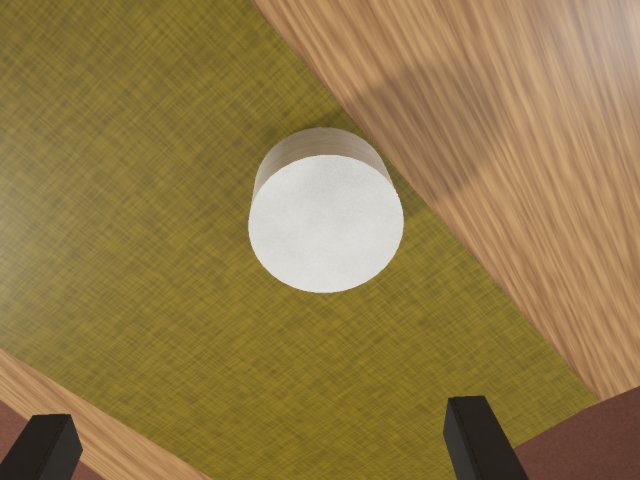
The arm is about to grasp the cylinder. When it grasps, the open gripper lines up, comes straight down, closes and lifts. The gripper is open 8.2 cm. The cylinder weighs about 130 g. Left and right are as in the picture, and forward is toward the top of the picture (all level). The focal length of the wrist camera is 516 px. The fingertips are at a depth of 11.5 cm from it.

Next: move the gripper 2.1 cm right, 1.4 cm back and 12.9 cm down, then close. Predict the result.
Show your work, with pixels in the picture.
Open fingertips: [234, 222] and [413, 216]
Their height above the table: 3.4 cm
Way in: clear.
The fingers overlap it by 0.5 cm from their tips.
Width at the pads: 6.9 cm
Once gripped, the pads press on it head-on.
Weight: about 130 g
Center of mass: [324, 209], 0.2 cm horizontally from the middle of where it's gripped
The pads can hold that.
Answer: It's held firmly, and lifts cleanly.

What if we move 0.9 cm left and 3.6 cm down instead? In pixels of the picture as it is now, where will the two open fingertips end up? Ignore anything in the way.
[92, 328] and [381, 317]

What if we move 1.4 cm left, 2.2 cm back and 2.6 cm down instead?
[78, 413] and [365, 401]

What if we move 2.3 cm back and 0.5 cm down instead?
[105, 478] and [429, 463]

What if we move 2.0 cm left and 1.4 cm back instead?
[2, 476] and [354, 460]

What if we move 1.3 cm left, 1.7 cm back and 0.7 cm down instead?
[48, 459] and [378, 444]

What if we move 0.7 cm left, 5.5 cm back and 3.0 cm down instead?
[128, 473] and [380, 461]

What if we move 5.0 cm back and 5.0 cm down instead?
[161, 415] and [392, 405]
